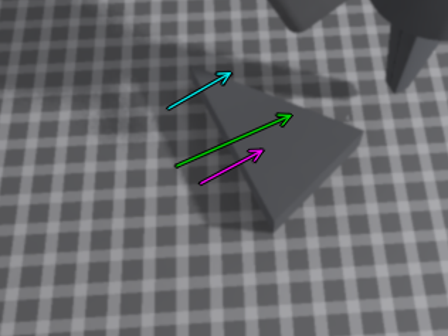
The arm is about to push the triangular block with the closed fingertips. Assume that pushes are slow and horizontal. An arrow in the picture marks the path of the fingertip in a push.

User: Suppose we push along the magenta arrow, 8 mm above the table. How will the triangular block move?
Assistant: It slides along with almost no turn.
